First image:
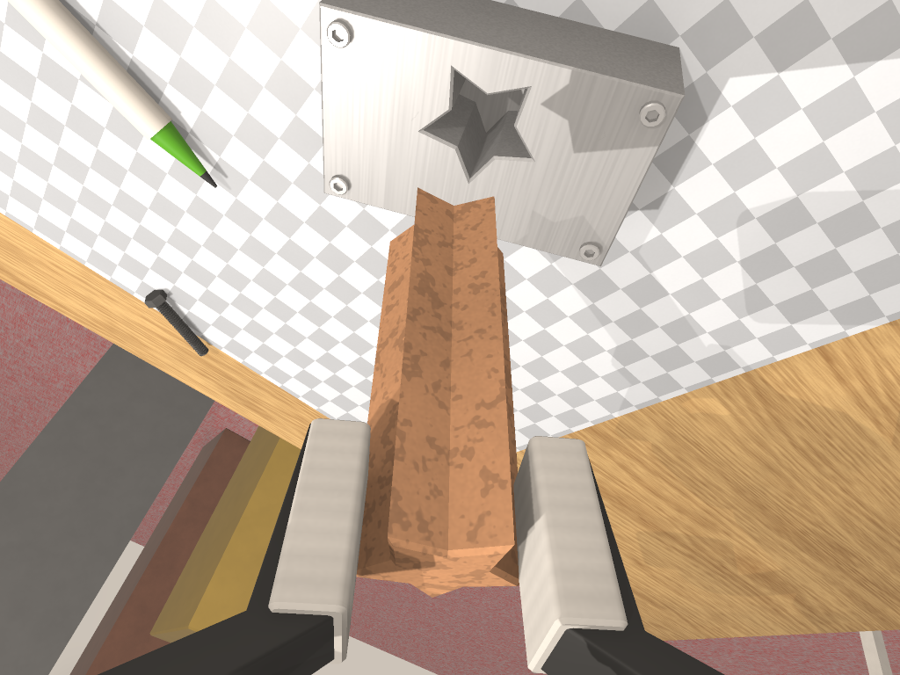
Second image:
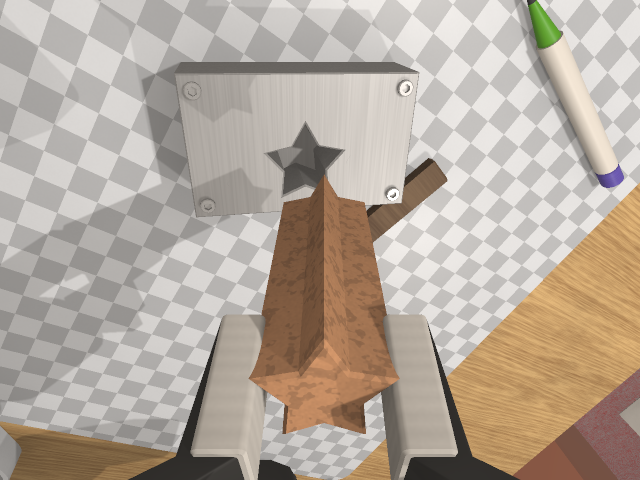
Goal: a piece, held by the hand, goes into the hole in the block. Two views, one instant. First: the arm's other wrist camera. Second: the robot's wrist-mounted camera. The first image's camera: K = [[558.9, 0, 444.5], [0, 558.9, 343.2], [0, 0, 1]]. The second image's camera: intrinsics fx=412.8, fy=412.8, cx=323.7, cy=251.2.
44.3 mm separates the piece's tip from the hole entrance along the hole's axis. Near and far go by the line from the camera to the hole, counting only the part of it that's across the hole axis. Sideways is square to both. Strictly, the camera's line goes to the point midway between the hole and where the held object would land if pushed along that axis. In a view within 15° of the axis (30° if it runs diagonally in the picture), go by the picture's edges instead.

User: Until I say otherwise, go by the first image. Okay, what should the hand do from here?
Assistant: Swing the piece's back end 12° left, pivoting on its tip. Move the piece 1.5 mm left. Then push it straight in.
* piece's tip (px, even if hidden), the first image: [449, 231]
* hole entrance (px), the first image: [480, 128]
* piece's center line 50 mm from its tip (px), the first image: [444, 436]
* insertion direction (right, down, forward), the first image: [0.22, -0.74, 0.64]
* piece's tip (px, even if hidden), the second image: [324, 213]
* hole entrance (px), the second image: [305, 164]
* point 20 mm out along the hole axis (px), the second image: [314, 183]
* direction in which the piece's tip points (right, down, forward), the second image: [0.00, -0.52, 0.85]
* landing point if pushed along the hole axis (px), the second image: [301, 164]
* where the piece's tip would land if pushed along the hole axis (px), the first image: [485, 129]
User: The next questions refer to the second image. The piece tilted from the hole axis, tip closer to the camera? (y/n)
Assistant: no
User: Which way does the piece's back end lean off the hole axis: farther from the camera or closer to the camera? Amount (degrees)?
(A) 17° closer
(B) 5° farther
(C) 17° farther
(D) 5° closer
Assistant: D
